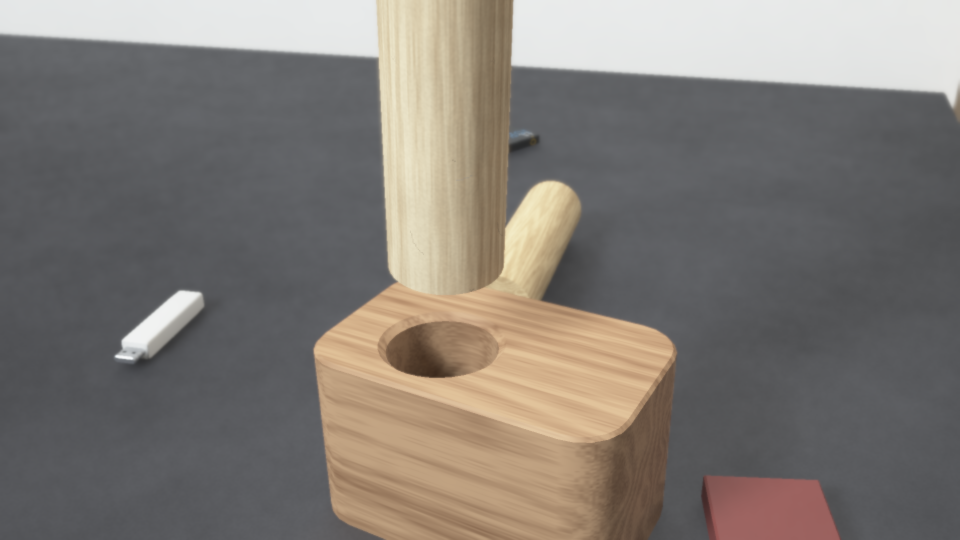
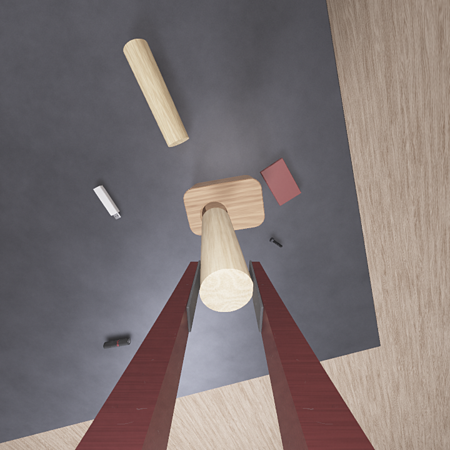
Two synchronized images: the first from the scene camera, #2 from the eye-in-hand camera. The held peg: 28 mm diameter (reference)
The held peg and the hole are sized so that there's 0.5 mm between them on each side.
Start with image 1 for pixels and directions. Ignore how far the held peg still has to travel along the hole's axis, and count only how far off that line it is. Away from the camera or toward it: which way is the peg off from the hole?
toward
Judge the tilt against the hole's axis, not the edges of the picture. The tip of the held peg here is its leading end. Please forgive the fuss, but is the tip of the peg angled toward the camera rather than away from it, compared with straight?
No
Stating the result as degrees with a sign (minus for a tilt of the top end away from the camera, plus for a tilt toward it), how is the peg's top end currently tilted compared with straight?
+6.7°
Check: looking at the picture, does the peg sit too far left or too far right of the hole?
Too far right
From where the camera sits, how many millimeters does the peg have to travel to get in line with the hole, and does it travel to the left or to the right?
1.8 mm, to the left
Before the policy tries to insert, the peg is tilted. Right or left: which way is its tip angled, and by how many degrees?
Left, 1.5 degrees
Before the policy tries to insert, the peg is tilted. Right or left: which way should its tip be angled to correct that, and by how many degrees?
Right, 1.5 degrees
